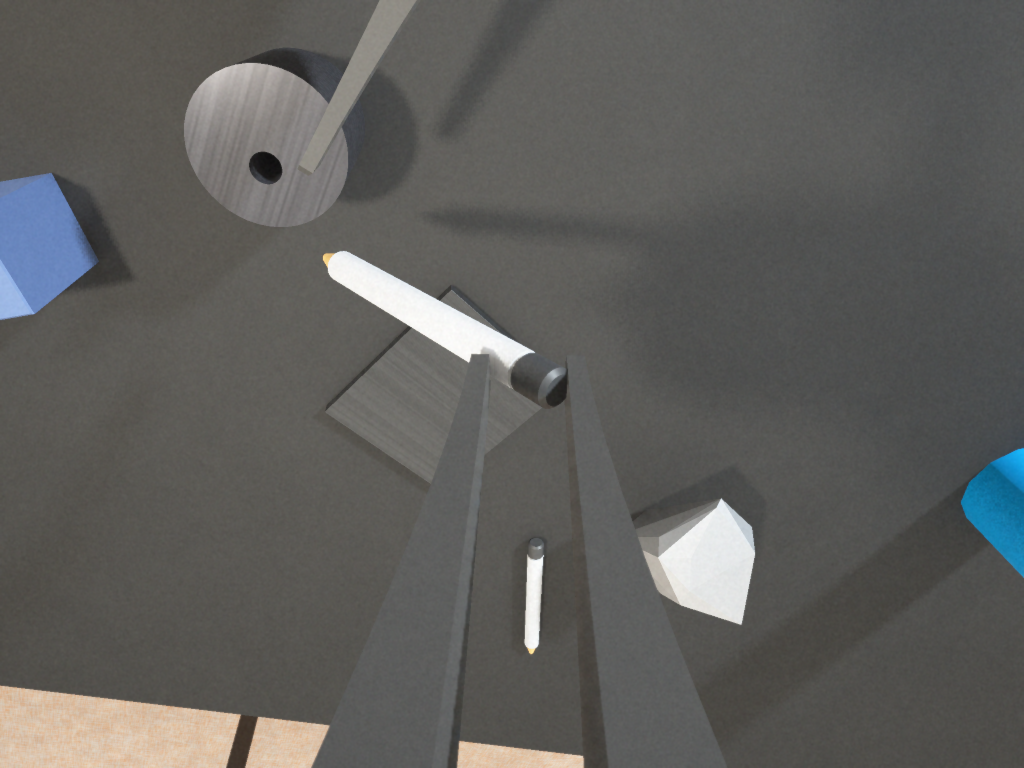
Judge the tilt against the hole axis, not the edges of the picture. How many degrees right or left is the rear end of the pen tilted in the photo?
35° right.
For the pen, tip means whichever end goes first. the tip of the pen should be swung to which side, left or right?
right
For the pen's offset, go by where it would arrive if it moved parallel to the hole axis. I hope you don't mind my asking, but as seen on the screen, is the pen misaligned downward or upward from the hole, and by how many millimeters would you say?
Downward, 19.9 mm
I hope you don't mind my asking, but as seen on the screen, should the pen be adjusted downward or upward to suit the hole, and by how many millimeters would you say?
Upward, 19.9 mm
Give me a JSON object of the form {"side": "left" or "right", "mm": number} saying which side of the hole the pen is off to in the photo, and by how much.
{"side": "right", "mm": 15.5}
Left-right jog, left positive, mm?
15.5 mm
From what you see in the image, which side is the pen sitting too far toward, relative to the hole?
The right
